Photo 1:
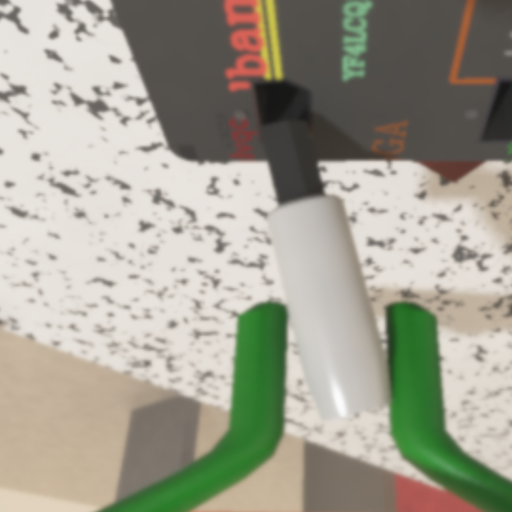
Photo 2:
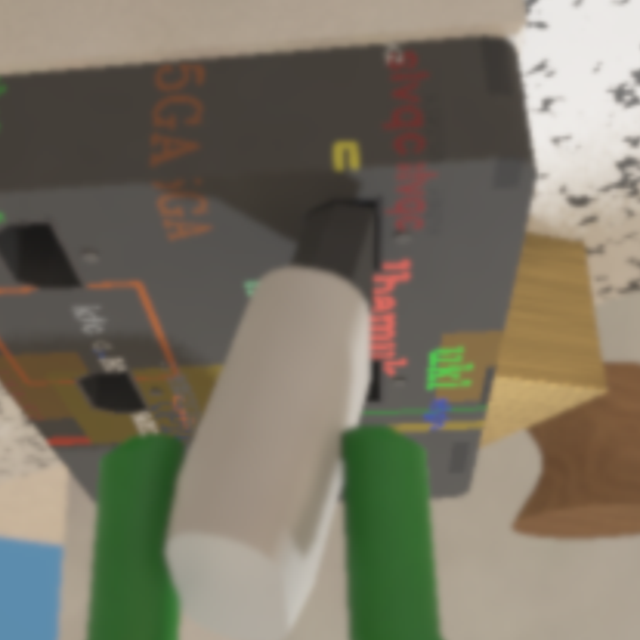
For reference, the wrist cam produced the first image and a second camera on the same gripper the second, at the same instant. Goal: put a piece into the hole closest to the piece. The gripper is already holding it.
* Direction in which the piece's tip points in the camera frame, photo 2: [0.29, -0.70, 0.65]
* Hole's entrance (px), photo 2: (343, 239)
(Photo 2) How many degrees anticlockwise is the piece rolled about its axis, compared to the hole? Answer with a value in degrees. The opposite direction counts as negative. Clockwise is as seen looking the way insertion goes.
0.0
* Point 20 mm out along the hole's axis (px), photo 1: (278, 224)
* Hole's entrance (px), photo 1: (283, 113)
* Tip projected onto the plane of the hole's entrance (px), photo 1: (285, 122)
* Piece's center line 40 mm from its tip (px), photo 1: (349, 390)
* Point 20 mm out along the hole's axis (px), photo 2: (351, 401)
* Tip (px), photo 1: (284, 137)
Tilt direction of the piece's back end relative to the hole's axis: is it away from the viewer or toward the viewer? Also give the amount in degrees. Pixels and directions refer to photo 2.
Toward, 15.8°
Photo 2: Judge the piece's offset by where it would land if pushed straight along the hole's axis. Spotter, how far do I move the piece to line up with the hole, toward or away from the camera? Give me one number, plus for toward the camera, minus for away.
-2.2 mm
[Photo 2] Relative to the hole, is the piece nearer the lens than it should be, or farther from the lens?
Nearer
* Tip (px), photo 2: (342, 251)
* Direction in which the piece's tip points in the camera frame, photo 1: [-0.25, -0.94, 0.22]
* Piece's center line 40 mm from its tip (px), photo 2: (238, 563)
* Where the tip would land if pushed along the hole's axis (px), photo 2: (341, 229)
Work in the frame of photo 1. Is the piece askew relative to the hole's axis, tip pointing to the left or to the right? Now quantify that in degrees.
Left, 16.0°
